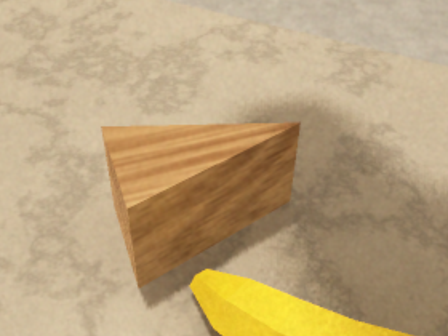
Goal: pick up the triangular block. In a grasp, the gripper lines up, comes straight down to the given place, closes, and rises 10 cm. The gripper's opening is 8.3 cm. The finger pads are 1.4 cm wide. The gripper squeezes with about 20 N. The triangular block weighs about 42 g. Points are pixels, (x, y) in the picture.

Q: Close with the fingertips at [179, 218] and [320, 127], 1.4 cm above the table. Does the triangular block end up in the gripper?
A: No.
